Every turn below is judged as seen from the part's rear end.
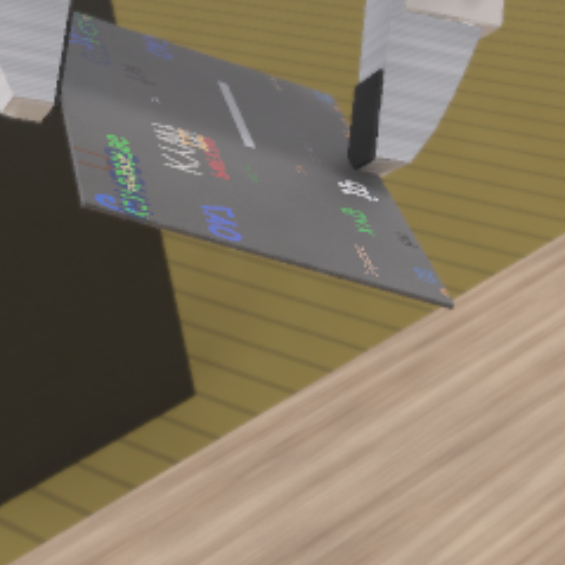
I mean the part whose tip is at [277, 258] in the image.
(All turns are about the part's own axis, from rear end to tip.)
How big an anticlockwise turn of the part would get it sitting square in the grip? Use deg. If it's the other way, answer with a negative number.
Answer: -7.8
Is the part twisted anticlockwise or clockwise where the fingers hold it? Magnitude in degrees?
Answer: anticlockwise, 7.8°
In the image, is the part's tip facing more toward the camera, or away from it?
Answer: toward
